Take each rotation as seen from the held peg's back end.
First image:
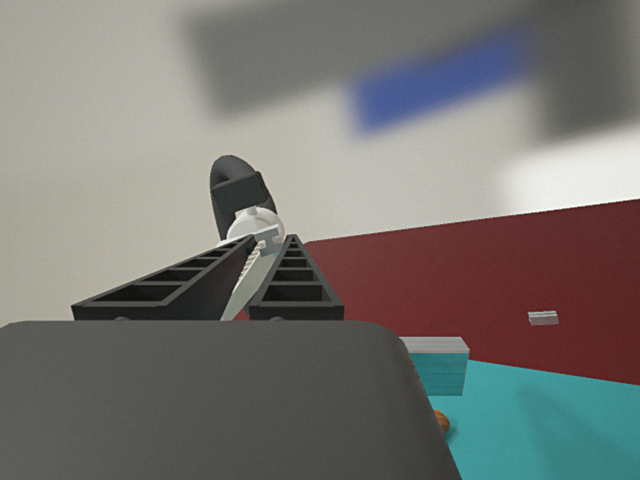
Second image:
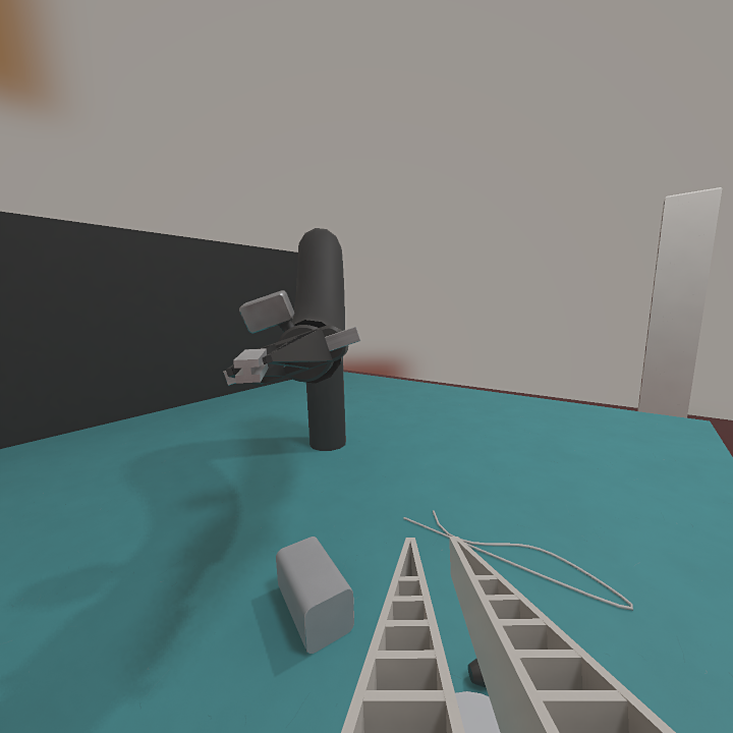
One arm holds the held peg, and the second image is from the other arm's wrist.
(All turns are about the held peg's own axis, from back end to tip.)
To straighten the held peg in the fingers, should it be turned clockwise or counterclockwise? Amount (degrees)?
Clockwise, 17°

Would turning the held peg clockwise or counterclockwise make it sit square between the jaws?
Clockwise
